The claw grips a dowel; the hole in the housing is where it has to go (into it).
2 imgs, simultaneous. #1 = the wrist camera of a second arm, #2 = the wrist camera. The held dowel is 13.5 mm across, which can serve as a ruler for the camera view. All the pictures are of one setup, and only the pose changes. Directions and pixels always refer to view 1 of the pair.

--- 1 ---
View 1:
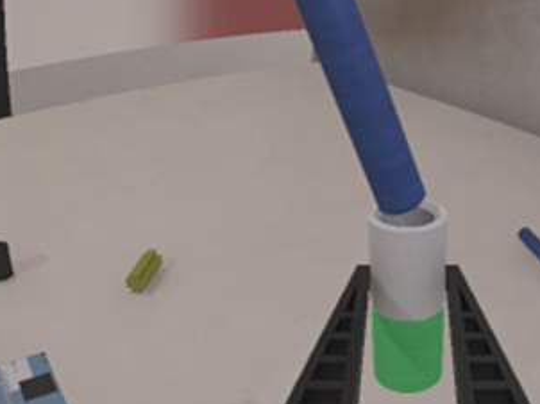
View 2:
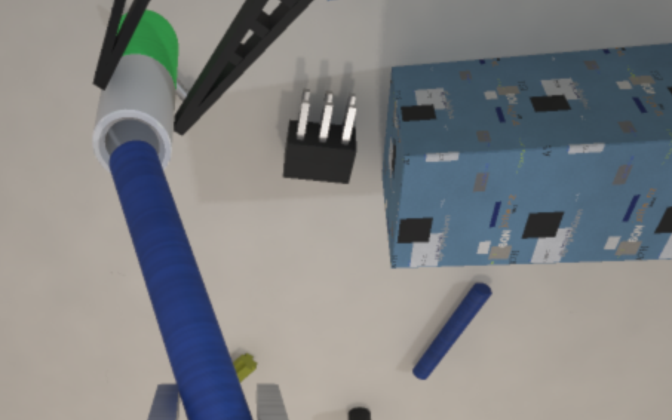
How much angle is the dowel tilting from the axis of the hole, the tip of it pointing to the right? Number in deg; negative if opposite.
18.5

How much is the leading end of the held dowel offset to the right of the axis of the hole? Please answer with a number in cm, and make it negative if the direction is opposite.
-0.10

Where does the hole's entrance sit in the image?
(407, 212)

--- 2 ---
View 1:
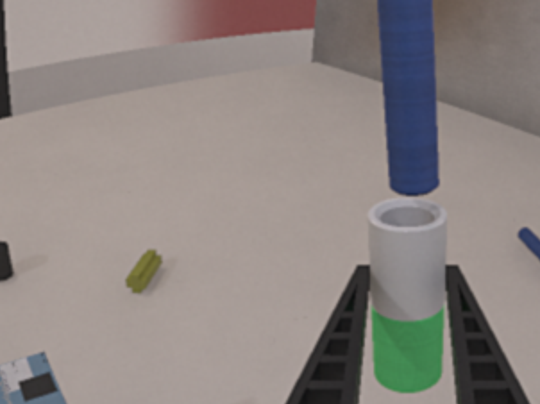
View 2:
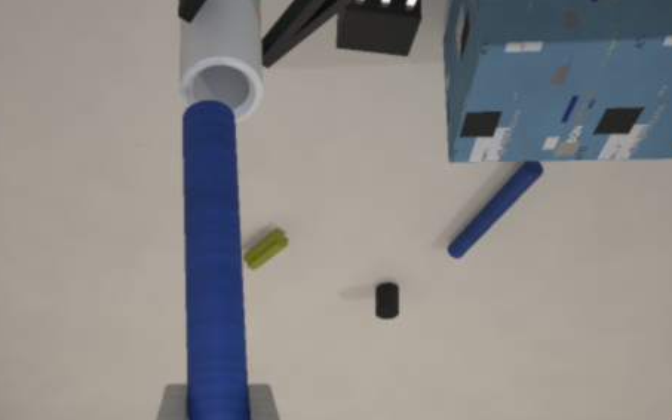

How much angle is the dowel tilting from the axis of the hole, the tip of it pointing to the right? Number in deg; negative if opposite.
2.7

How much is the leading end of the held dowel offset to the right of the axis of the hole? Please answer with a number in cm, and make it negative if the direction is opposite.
0.19

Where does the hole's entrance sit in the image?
(407, 212)

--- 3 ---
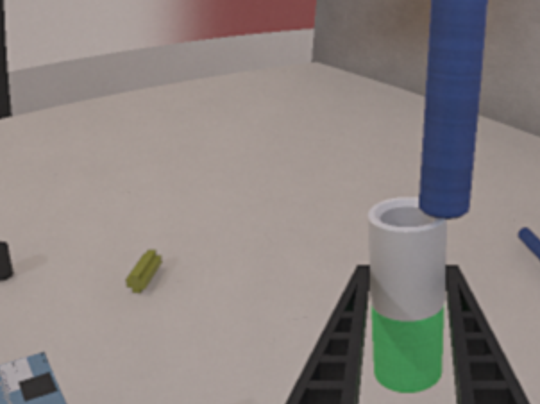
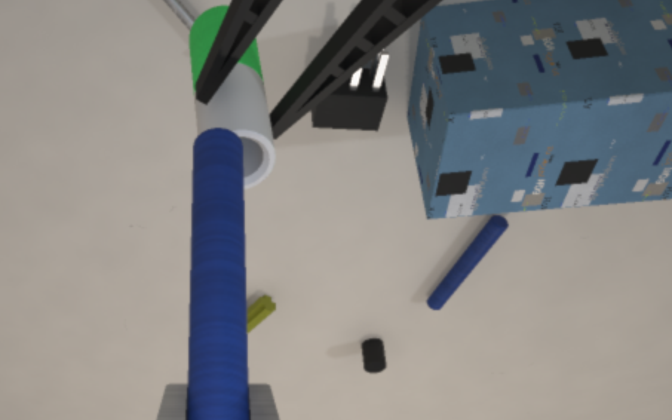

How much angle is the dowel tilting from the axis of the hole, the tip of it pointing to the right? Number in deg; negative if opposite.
-3.1

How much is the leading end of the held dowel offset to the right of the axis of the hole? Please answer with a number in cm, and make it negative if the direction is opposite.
0.95

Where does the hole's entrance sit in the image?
(407, 212)

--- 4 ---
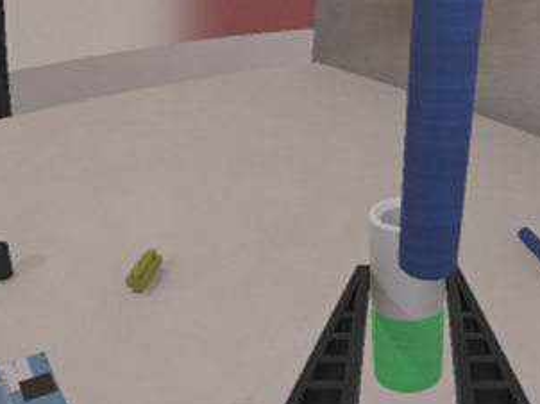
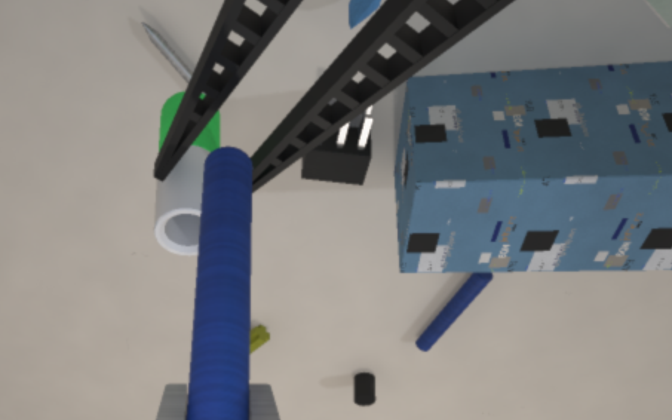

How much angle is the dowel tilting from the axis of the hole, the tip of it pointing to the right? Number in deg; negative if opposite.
-3.3

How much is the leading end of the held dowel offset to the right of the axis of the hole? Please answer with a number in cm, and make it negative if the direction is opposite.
0.49

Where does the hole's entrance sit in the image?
(407, 212)
